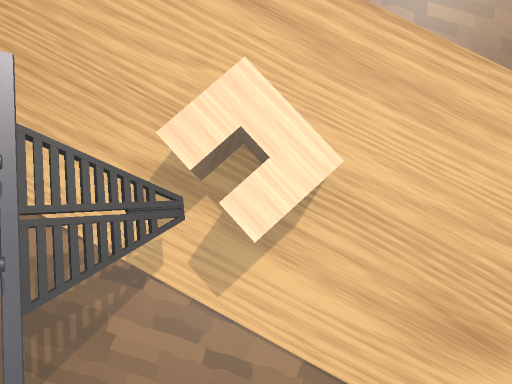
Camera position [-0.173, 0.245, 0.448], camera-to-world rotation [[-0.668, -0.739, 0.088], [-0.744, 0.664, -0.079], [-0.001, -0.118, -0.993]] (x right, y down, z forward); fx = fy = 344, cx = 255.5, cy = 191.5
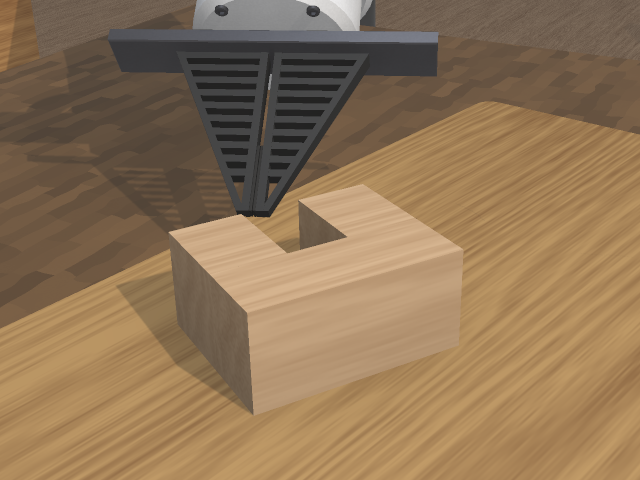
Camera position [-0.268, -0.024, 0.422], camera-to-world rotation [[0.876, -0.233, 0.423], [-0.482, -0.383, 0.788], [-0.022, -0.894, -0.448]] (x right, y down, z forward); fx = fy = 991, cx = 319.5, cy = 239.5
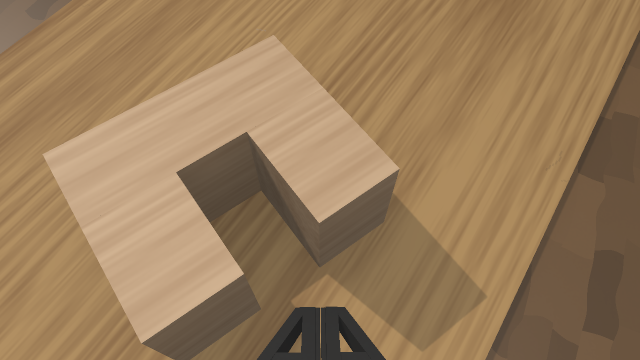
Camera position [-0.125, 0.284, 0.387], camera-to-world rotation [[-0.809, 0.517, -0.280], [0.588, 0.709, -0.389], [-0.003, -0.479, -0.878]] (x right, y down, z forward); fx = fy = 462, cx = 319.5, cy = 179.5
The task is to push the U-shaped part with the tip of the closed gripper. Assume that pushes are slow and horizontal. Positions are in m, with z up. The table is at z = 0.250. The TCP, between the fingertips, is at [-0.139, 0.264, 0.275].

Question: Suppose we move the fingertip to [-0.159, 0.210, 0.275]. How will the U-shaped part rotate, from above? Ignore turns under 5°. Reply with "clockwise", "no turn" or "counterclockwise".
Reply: counterclockwise
